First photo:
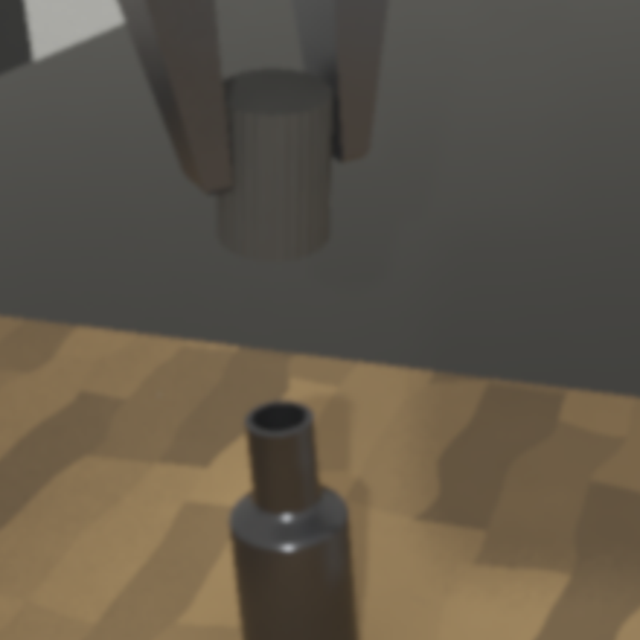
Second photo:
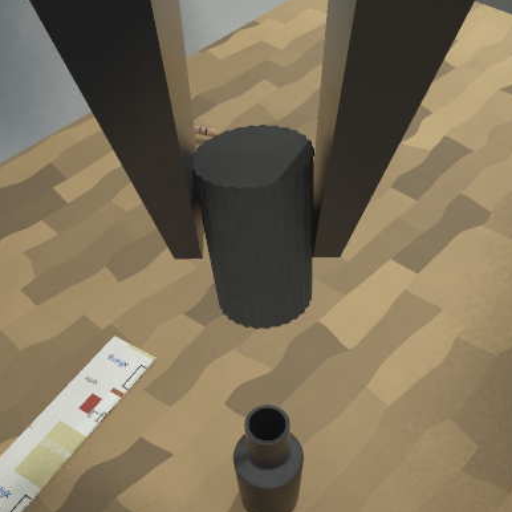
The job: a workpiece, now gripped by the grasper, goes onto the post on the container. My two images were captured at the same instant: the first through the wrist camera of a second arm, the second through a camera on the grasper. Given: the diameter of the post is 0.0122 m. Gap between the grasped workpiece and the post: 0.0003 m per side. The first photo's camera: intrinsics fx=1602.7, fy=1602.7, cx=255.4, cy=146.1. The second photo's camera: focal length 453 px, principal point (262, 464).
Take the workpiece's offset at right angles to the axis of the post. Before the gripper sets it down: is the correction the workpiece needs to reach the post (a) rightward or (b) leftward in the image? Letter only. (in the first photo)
b
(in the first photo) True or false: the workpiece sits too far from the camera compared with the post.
False
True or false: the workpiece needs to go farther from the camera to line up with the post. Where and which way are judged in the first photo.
True
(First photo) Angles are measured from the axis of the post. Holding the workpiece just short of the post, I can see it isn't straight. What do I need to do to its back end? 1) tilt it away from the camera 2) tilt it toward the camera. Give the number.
1
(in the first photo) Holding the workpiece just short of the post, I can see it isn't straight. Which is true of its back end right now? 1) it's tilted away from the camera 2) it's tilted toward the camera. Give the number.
2
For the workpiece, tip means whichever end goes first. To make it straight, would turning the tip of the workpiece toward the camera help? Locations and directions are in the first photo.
Yes
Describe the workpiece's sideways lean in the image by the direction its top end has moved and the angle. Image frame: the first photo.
Right, 5°
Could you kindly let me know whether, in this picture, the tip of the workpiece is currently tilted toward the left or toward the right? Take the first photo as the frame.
The tip is tilted toward the left.
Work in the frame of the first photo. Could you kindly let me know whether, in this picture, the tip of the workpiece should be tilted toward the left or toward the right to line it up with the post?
The tip should be tilted toward the right.
